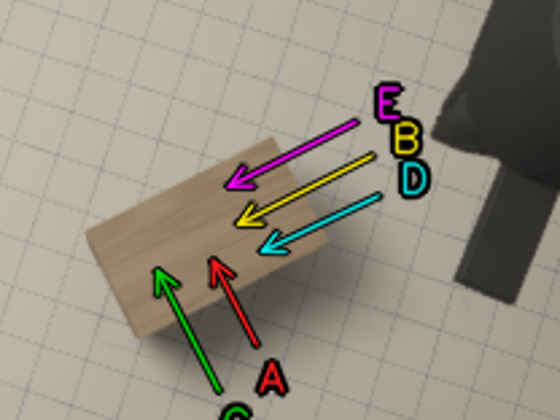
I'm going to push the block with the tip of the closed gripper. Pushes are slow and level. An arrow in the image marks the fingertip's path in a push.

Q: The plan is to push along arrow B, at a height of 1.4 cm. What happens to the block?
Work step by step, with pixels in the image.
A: The push goes from (372, 156) to (238, 224).
In the image, it goes mostly left.
The center of mass is at (200, 242). Projected to the push's height, it's at (196, 245).
The push's line passes through the center of mass.
Pushing left, through the center of mass, slides it with almost no turn.
Answer: It slides along with almost no turn.
